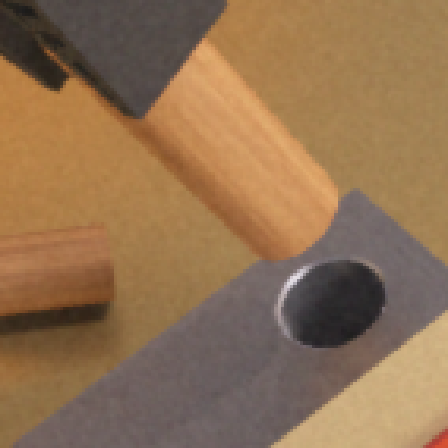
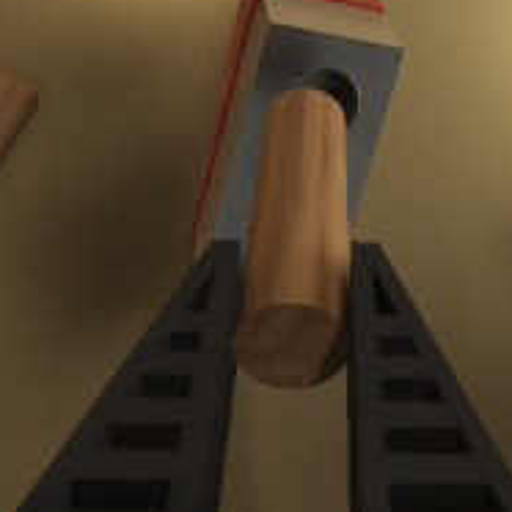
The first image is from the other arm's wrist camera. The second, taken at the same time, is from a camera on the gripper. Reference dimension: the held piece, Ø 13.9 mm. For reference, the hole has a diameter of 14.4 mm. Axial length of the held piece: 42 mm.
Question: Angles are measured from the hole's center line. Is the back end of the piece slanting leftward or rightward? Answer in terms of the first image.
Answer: It slants leftward.
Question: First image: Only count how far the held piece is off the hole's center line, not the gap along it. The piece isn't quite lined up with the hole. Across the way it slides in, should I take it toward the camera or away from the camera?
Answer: toward
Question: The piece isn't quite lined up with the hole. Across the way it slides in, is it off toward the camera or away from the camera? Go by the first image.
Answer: away
